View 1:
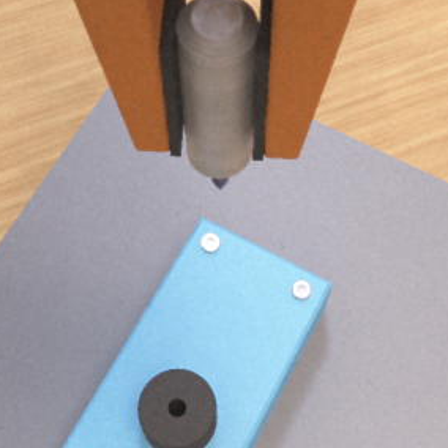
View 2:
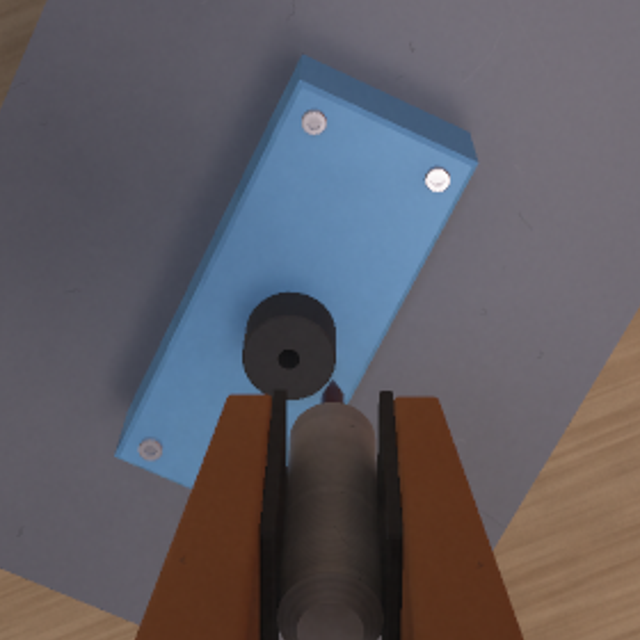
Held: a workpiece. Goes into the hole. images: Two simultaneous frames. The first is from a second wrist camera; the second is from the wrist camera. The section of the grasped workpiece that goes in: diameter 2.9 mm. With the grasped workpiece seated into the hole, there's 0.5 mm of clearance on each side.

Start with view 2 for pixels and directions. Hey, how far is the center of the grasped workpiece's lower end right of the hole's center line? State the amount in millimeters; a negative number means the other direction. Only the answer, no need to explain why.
6.9
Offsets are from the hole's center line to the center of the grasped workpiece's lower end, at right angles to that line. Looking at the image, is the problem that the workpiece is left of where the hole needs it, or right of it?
It's right of it.
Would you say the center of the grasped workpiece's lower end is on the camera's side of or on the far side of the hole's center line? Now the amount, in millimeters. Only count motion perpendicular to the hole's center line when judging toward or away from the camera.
Camera's side, 25.5 mm
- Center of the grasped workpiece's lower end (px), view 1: (220, 189)
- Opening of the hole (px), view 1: (177, 407)
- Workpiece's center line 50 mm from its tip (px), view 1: (217, 26)
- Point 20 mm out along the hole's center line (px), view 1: (172, 385)
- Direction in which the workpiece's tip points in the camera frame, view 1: [0.01, 0.47, 0.88]
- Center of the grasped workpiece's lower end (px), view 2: (333, 381)
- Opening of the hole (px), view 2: (288, 359)
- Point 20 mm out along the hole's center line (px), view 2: (284, 414)
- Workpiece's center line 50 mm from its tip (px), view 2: (330, 618)
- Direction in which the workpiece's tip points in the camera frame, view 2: [0.01, -0.30, 0.95]
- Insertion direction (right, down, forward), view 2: [0.01, -0.30, 0.95]
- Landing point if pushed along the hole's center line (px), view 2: (334, 226)
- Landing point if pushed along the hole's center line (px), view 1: (222, 294)
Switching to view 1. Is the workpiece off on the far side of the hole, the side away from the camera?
Yes
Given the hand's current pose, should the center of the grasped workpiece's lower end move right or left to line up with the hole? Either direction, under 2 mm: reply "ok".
Left
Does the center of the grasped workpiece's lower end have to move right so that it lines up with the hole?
No
